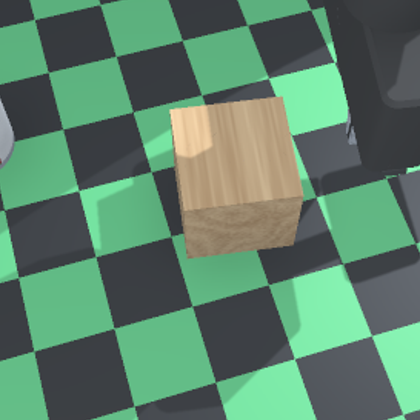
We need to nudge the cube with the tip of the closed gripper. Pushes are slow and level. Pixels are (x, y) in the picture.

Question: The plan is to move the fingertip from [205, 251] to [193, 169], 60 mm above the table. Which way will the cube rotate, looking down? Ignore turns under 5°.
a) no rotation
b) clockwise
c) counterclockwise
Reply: b

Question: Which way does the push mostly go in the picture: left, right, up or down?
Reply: up
